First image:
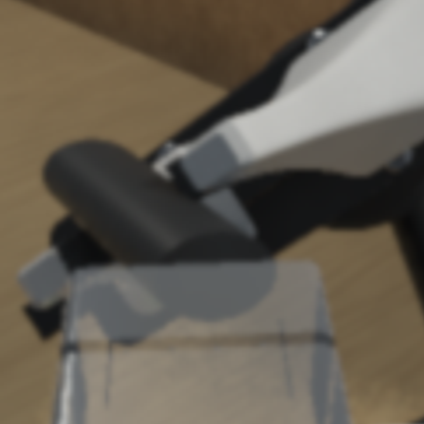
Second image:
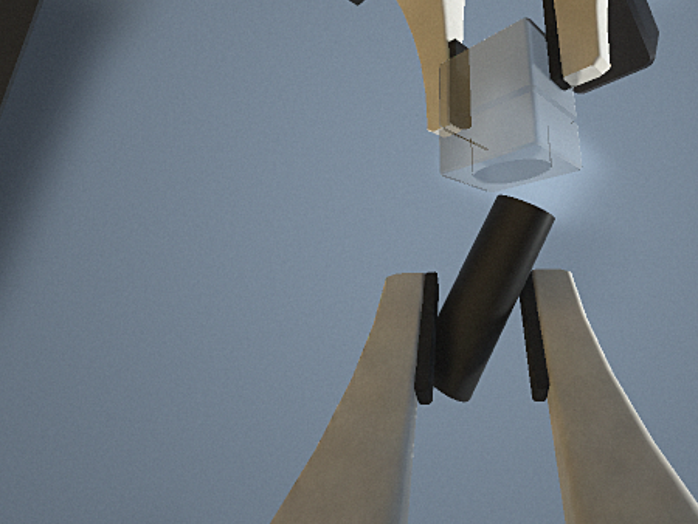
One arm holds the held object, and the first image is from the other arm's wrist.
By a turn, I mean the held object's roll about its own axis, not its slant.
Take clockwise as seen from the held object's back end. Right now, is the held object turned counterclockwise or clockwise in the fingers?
Clockwise
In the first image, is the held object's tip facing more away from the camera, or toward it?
Toward
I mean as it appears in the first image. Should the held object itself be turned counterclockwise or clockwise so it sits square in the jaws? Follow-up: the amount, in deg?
27° clockwise
